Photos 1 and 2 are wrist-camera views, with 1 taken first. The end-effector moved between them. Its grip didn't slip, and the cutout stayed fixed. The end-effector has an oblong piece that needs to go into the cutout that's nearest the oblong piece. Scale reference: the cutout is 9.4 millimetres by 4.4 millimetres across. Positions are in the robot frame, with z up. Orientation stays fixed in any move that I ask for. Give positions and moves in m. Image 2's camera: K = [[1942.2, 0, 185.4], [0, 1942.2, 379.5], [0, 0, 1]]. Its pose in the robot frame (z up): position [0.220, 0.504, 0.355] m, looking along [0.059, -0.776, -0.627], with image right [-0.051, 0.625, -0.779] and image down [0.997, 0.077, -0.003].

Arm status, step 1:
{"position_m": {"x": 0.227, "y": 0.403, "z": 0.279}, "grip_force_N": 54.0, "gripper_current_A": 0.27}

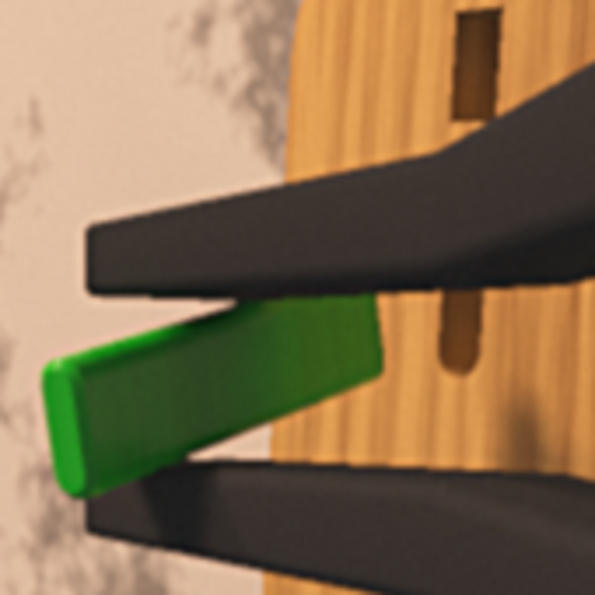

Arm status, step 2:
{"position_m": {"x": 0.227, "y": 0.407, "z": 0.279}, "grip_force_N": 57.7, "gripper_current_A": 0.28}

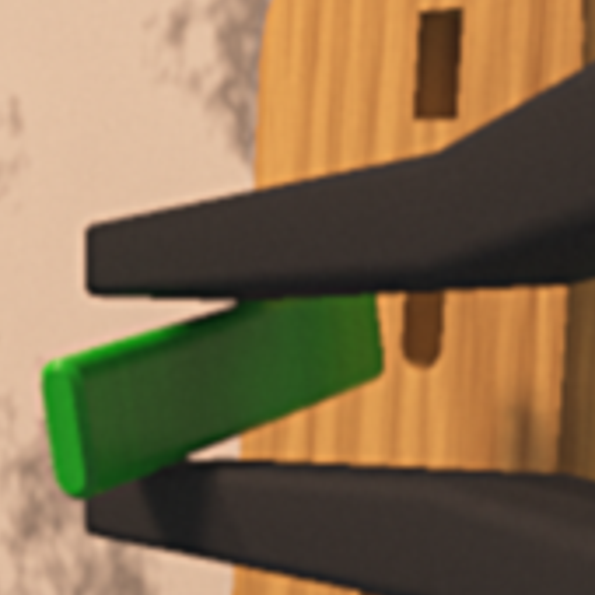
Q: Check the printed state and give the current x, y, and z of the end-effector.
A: {"x": 0.227, "y": 0.407, "z": 0.279}
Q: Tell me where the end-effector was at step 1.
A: {"x": 0.227, "y": 0.403, "z": 0.279}
